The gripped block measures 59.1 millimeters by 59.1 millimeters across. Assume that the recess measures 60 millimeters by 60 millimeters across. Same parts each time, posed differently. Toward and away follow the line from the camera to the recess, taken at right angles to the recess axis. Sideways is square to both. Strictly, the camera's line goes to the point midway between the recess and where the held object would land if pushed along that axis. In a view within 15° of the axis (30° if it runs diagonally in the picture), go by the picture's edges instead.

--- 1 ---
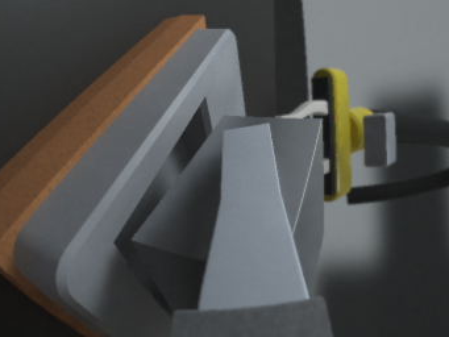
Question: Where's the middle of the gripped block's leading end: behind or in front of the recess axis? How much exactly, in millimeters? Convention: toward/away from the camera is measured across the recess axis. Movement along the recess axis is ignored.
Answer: In front, 1.9 mm
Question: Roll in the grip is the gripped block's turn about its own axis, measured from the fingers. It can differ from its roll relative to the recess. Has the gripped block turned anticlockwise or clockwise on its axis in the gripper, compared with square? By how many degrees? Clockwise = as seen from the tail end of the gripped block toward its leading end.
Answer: Clockwise, 7°
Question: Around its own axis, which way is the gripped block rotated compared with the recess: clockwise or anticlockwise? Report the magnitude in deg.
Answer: Clockwise, 7°
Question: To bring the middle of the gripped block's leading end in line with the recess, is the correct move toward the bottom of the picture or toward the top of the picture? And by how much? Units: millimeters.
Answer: Up, 3.0 mm
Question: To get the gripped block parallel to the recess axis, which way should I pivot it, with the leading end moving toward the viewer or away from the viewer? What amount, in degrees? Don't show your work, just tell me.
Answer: Toward, 5°
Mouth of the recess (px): (189, 219)

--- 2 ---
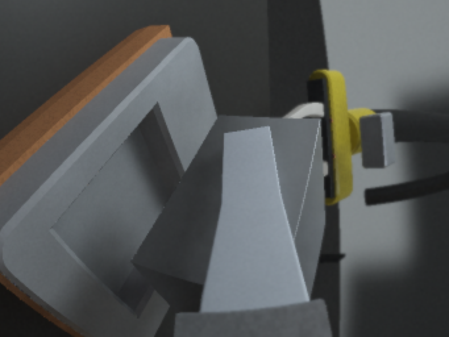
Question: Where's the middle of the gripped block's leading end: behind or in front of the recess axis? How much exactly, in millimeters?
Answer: 0.0 mm
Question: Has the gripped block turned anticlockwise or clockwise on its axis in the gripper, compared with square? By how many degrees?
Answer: 0°
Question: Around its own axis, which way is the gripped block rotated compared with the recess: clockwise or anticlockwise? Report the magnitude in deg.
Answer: 0°
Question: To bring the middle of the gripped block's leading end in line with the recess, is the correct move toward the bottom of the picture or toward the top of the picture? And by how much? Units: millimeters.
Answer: 0.0 mm
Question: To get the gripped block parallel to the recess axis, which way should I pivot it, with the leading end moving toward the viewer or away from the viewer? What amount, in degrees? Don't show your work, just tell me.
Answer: 0°
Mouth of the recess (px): (144, 217)

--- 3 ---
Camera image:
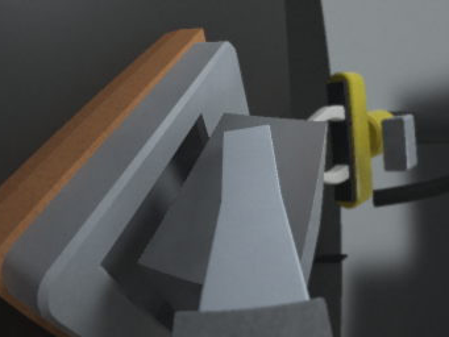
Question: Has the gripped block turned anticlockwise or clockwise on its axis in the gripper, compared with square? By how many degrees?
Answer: 0°
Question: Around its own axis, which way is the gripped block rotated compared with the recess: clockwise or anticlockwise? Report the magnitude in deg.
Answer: 0°
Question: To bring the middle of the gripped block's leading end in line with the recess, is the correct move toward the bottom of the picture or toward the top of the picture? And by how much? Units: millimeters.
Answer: Down, 3.9 mm
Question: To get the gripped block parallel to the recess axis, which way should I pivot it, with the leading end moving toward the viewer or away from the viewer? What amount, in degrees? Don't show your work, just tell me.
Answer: Away, 4°
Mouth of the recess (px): (188, 238)

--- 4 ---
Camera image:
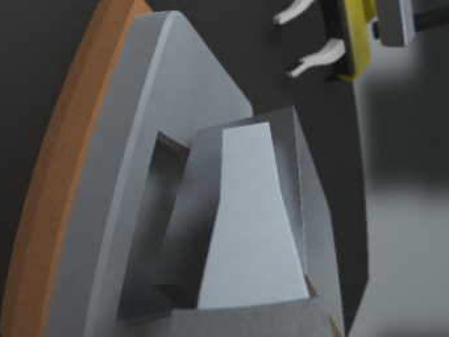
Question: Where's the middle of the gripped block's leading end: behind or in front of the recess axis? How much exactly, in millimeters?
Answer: In front, 4.1 mm
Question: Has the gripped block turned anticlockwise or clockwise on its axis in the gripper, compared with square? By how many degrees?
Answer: Clockwise, 1°
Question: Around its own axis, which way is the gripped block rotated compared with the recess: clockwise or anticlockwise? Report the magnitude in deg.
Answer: Clockwise, 32°
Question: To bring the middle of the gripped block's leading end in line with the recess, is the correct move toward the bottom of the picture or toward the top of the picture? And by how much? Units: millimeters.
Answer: Up, 0.6 mm
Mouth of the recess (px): (185, 238)

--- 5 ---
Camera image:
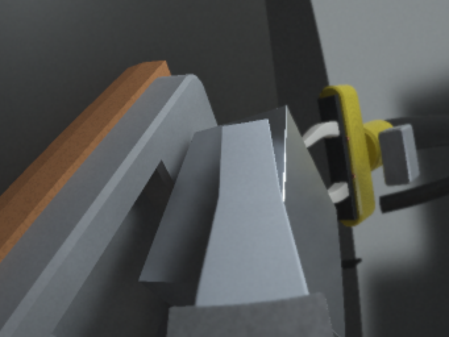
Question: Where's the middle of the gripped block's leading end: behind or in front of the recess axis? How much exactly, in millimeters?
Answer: Behind, 10.7 mm
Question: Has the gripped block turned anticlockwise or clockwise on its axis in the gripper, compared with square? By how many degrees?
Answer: Clockwise, 1°
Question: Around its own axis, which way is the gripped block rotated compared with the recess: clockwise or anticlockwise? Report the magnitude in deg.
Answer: 0°
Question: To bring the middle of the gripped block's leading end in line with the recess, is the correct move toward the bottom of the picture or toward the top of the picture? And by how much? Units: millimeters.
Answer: Down, 20.0 mm
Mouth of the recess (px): (160, 294)

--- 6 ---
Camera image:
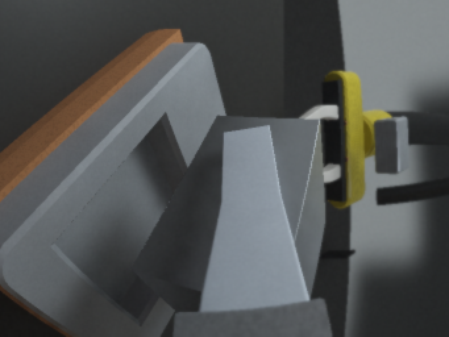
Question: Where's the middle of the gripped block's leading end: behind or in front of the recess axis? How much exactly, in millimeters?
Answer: 0.0 mm
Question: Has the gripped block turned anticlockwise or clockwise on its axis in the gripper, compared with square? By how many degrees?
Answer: Anticlockwise, 2°
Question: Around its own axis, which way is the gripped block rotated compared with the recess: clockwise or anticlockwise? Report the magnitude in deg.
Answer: Anticlockwise, 2°
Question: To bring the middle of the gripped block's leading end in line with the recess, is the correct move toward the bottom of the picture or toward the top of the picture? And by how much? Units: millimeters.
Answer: Down, 4.6 mm
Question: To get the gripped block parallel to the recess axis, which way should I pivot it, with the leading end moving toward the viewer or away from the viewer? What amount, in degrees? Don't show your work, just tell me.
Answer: Away, 1°
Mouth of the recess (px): (150, 229)
